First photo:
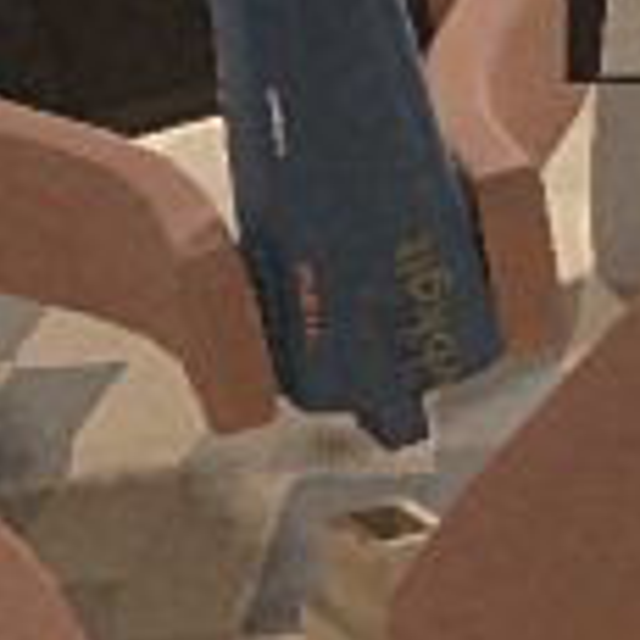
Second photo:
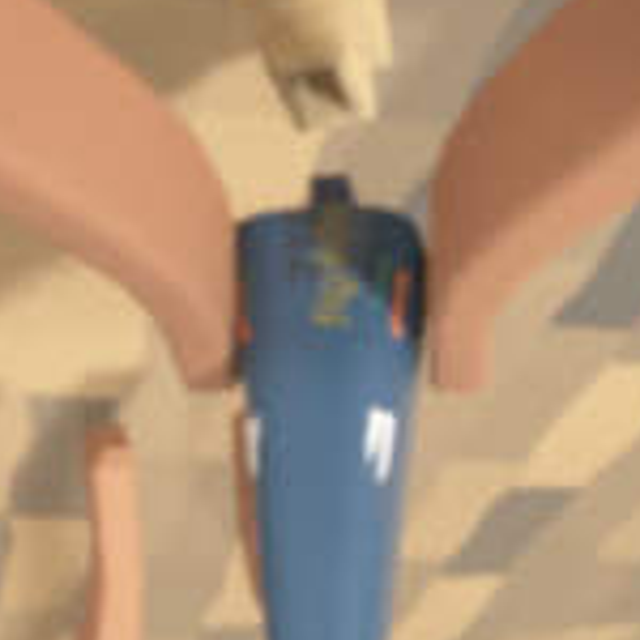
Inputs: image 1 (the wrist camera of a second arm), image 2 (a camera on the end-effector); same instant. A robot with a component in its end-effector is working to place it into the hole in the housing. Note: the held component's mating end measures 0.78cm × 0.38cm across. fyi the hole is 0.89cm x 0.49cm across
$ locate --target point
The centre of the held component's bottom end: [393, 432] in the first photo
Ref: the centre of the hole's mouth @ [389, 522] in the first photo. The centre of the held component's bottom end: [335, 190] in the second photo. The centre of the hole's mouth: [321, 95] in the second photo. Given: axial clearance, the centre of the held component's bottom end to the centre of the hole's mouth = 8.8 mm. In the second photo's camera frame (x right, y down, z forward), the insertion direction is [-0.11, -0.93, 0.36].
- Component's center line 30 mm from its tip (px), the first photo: [317, 61]
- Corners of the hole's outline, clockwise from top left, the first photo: [342, 515], [394, 503], [436, 529], [383, 542]
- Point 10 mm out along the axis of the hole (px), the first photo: [376, 405]
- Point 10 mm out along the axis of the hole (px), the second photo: [329, 179]
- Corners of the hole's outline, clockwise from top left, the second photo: [285, 76], [334, 65], [356, 113], [309, 123]
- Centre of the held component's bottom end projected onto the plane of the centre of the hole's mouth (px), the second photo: [328, 118]
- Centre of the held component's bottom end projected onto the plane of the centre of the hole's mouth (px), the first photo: [404, 535]
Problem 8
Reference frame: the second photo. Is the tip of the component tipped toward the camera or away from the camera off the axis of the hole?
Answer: Toward
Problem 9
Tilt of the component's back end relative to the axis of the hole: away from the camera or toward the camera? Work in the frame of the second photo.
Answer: Away
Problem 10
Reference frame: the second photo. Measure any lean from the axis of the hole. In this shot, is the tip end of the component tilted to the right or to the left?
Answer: It's tilted to the right.
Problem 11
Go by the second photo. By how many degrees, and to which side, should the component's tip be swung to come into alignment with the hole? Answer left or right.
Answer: 6.3 degrees, left
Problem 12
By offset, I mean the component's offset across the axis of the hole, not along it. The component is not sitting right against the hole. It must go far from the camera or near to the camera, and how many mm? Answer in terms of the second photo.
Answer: Near to the camera, by 4.1 mm.
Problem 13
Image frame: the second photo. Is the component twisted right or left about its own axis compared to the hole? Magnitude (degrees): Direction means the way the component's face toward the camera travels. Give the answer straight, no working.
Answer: Right, 3.7°
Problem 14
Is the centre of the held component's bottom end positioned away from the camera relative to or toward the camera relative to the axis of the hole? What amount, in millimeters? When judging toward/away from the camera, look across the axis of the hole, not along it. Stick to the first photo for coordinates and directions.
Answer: Toward, 4.0 mm
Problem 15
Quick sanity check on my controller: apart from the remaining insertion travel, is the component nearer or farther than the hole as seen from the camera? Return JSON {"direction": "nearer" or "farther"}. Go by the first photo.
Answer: {"direction": "nearer"}
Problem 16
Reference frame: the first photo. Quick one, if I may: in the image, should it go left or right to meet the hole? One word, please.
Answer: left
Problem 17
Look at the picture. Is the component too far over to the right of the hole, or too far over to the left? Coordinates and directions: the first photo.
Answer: right
